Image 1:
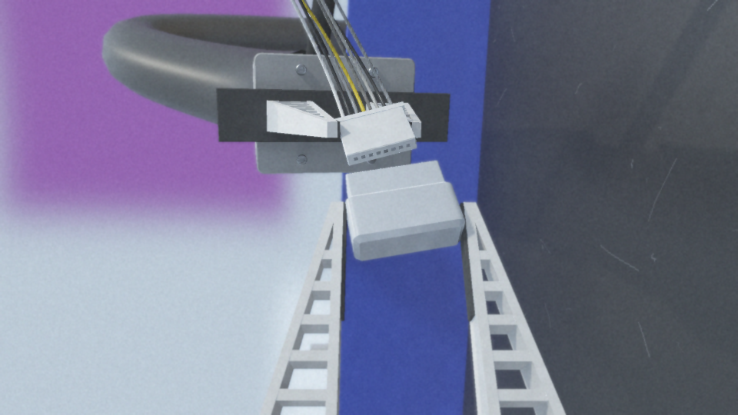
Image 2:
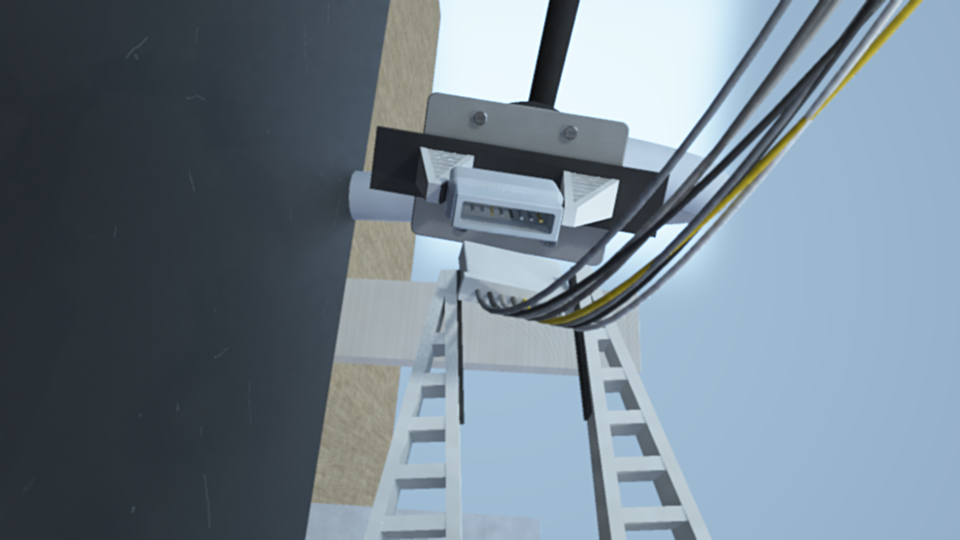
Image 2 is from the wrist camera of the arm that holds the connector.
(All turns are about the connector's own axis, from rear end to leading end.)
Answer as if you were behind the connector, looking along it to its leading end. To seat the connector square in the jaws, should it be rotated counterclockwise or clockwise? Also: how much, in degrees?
counterclockwise, 16.5°

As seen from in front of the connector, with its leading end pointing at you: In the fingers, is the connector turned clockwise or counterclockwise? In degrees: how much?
counterclockwise, 16.5°

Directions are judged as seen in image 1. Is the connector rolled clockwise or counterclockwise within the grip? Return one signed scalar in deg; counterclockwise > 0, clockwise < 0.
16.5

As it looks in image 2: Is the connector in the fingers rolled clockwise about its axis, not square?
yes
